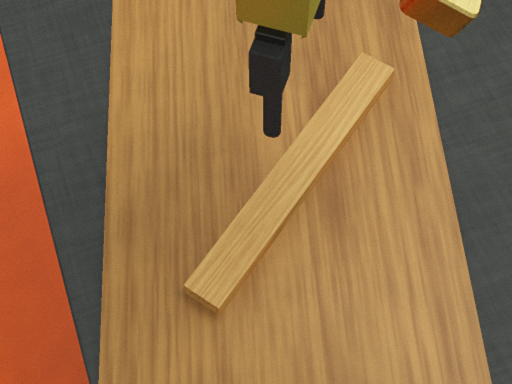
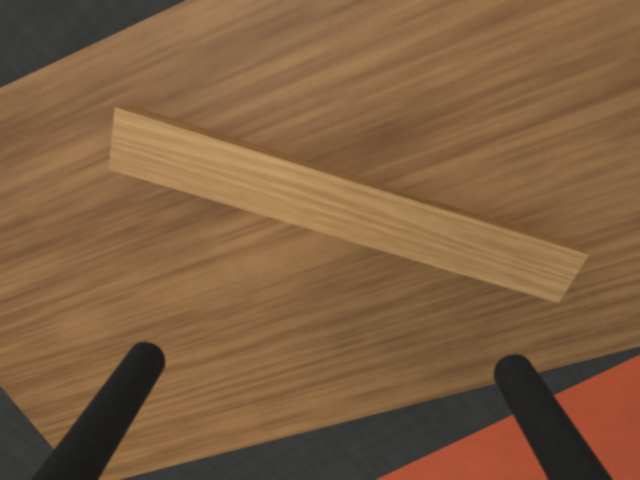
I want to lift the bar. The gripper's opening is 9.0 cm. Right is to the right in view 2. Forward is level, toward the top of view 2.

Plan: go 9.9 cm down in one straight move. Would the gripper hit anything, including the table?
No
